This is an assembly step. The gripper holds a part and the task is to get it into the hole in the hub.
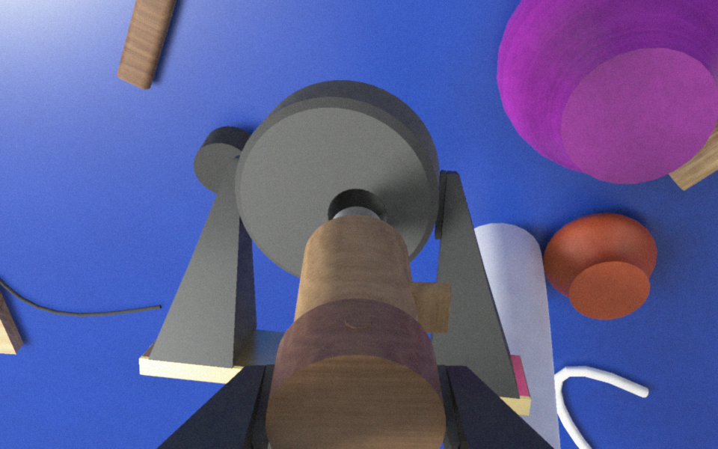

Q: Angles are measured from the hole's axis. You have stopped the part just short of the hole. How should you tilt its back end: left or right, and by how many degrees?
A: Left, 7°

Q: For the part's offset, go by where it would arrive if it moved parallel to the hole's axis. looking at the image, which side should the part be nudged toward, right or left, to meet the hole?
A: left
